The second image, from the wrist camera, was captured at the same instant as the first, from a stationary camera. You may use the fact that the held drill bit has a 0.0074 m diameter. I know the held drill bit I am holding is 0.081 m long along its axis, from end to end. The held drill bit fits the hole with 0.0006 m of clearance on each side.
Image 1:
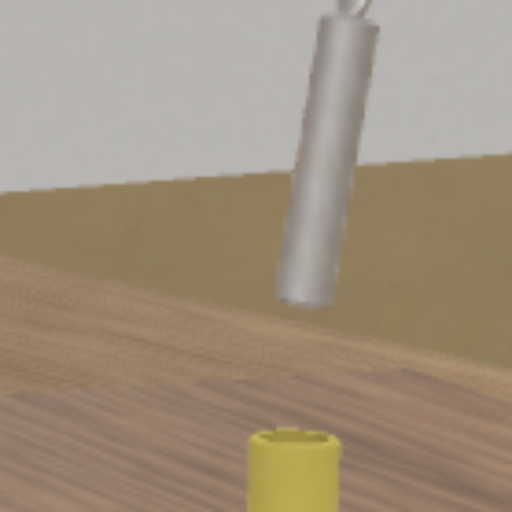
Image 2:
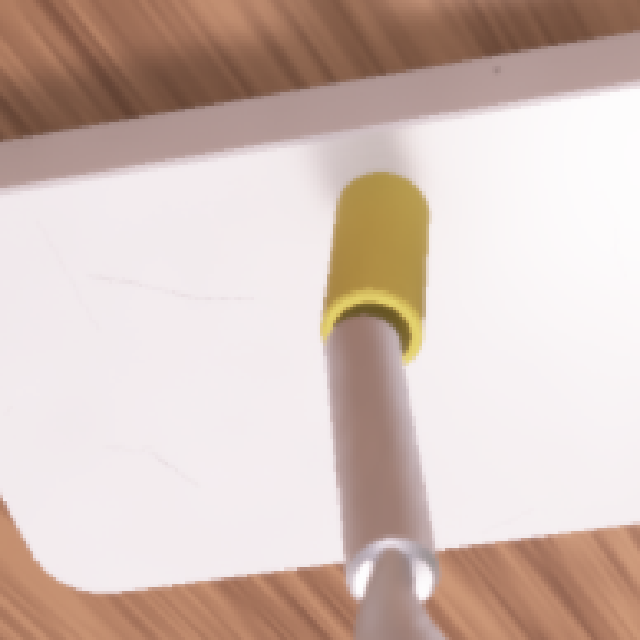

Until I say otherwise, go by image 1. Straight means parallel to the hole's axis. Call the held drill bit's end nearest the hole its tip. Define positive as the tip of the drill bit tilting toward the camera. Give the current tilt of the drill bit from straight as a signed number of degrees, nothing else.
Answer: 5
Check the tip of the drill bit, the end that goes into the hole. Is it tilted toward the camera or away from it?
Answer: Toward the camera
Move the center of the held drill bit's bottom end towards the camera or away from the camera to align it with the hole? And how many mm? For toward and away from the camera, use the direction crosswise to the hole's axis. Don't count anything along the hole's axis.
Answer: 9.2 mm towards
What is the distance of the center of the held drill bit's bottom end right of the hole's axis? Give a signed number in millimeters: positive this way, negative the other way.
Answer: 0.3
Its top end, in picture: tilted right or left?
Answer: right
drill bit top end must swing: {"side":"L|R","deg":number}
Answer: {"side":"L","deg":8}
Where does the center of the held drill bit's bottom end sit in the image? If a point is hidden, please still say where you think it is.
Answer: [301, 305]
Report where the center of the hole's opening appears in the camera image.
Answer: [295, 437]
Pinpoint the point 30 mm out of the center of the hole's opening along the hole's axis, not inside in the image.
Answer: [303, 194]
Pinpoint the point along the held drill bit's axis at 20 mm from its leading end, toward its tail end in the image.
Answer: [328, 145]
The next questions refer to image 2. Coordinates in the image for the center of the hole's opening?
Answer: [371, 335]
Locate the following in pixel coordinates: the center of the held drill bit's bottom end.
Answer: [361, 346]
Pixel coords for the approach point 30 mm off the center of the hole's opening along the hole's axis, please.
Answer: [354, 523]
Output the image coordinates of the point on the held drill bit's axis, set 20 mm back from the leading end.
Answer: [378, 464]
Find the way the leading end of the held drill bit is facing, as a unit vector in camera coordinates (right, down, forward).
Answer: [-0.13, -0.64, 0.76]
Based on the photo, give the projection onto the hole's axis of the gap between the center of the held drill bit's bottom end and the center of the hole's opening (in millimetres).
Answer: 14.9
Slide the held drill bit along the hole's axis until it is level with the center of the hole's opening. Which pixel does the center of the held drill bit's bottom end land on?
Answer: [370, 260]
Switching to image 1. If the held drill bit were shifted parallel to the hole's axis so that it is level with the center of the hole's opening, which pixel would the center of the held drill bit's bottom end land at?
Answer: [298, 423]
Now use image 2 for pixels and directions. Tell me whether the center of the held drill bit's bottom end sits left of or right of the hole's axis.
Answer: left
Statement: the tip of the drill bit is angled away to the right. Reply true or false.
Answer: false
